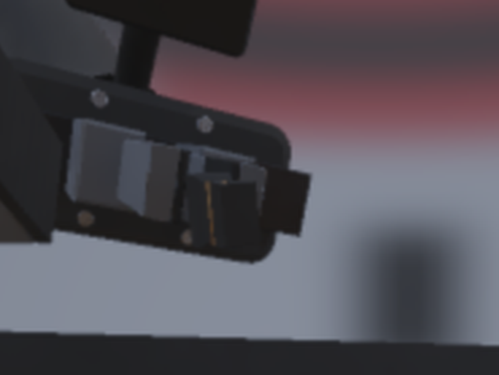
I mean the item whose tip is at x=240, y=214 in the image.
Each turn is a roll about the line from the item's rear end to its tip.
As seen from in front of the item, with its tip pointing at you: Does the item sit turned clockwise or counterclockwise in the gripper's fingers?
Counterclockwise
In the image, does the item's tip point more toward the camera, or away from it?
Toward
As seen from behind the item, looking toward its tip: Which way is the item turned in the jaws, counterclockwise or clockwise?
Clockwise
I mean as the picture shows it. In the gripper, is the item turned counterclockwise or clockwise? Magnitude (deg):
14° counterclockwise
